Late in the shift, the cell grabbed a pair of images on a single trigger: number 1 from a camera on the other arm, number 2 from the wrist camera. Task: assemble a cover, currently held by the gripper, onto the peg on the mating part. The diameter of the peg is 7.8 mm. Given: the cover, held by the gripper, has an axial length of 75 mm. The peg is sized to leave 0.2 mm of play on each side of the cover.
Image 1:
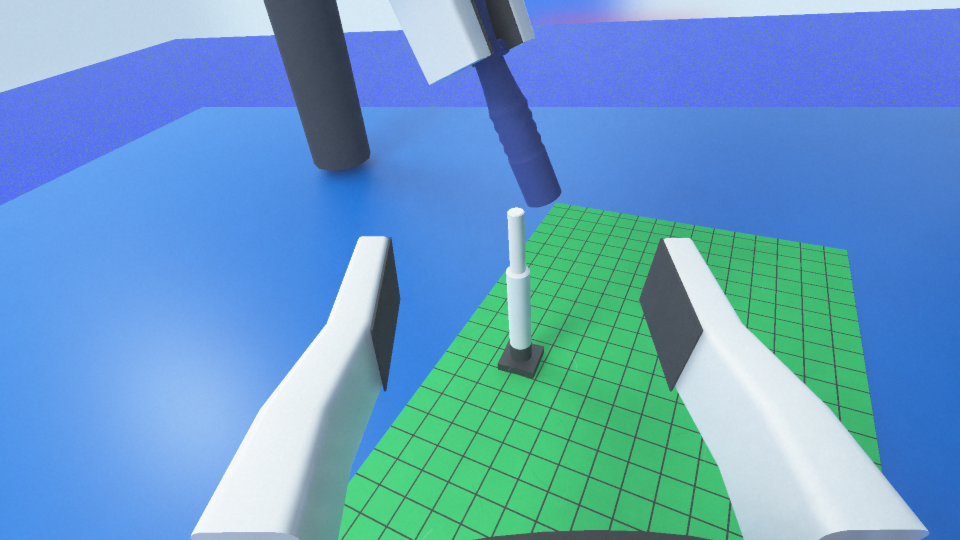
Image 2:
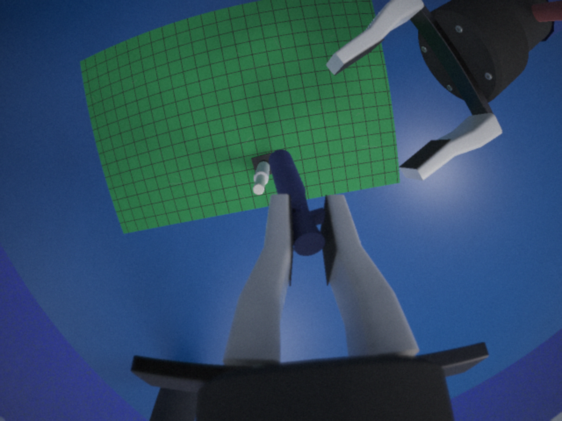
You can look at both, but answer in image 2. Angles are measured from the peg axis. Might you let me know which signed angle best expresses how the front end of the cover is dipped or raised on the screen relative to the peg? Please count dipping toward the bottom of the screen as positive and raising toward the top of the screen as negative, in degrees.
-18.2°

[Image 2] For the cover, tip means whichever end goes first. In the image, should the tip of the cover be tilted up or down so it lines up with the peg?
down

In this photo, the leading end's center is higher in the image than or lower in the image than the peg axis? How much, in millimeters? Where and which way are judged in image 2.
24.1 mm higher

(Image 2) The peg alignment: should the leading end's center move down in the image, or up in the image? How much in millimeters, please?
24.1 mm down

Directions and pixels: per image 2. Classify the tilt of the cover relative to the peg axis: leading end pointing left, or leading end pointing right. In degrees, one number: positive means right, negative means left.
-8.5

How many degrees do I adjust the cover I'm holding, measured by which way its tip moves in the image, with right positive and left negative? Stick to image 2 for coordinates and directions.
8.5°

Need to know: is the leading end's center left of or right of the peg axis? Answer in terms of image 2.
Right

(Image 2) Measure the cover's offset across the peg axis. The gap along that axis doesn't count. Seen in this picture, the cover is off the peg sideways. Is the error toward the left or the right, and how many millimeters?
Toward the right, 14.9 mm
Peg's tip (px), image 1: (515, 211)
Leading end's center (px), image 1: (544, 197)
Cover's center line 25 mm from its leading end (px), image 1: (520, 139)
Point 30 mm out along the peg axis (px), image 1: (513, 149)
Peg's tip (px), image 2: (258, 189)
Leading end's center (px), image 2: (280, 159)
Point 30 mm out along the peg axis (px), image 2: (255, 202)
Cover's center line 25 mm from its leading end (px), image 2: (287, 180)
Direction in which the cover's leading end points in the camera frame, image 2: [-0.16, -0.61, 0.78]
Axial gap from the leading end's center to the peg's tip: 20.1 mm
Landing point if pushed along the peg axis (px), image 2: (279, 155)
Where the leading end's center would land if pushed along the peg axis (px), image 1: (544, 241)
